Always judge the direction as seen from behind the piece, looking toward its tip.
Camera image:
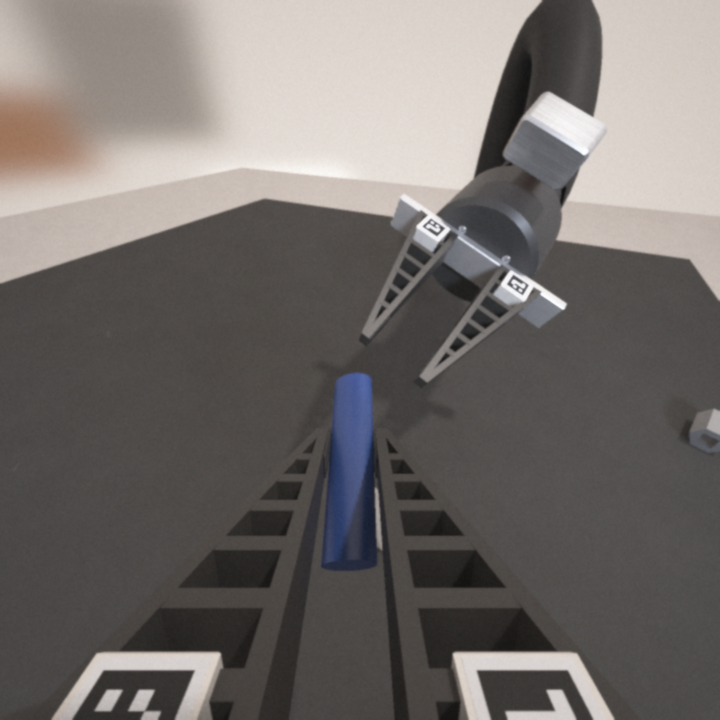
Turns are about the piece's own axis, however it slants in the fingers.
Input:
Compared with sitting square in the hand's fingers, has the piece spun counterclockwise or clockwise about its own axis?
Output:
counterclockwise
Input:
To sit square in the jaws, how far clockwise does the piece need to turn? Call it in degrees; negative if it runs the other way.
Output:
+17
